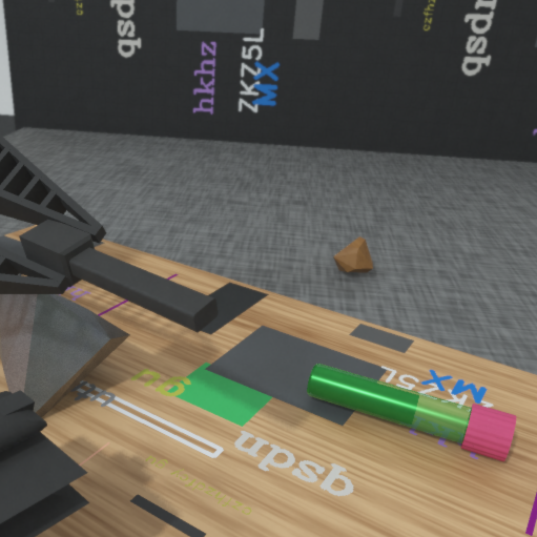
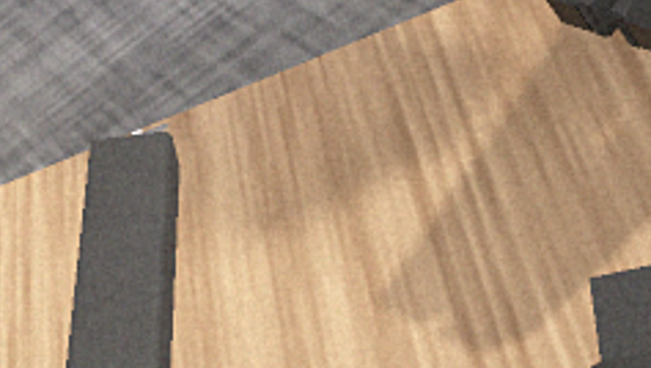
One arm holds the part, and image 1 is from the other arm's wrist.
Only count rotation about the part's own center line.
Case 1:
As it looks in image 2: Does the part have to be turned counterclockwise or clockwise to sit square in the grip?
clockwise
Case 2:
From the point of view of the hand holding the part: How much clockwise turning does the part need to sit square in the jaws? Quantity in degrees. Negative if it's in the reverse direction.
20
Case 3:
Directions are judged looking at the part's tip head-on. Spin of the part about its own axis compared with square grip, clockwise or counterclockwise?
clockwise
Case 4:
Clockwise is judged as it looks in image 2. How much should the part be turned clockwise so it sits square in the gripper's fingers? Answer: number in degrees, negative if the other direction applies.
20
